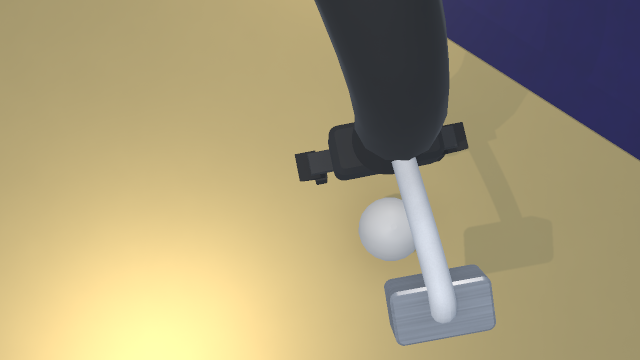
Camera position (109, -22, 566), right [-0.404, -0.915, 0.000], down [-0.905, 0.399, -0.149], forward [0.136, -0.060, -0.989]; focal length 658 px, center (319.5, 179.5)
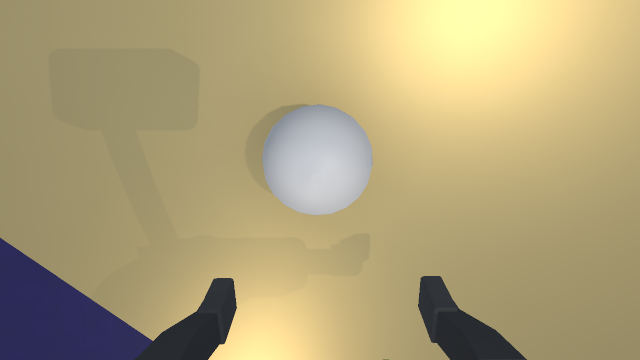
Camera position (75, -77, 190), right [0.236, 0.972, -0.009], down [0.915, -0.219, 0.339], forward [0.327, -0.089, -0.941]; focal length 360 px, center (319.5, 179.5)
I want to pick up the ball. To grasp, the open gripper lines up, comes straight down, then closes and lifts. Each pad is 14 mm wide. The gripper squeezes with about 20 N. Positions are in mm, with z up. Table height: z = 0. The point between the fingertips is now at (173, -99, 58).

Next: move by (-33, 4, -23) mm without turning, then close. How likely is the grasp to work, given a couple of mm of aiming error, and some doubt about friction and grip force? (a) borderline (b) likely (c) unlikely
a
